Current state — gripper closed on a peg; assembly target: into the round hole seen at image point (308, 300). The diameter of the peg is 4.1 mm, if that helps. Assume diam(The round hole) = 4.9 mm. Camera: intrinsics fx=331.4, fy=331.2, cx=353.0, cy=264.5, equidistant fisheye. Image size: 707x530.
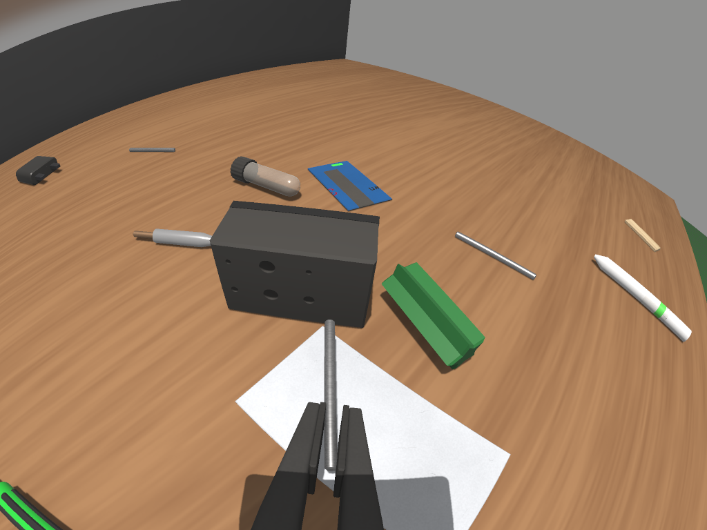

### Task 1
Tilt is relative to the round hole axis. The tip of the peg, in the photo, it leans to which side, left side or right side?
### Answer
left
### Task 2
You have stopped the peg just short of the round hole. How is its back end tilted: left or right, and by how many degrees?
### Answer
Right, 7°
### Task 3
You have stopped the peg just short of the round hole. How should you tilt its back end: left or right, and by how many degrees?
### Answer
Left, 7°
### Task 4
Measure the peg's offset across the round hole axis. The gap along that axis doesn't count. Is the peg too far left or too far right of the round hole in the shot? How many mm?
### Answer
Right, 10 mm
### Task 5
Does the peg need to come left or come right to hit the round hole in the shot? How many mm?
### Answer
Left, 10 mm
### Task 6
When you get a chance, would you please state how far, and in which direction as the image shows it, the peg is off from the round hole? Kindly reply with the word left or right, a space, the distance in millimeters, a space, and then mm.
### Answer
right 10 mm
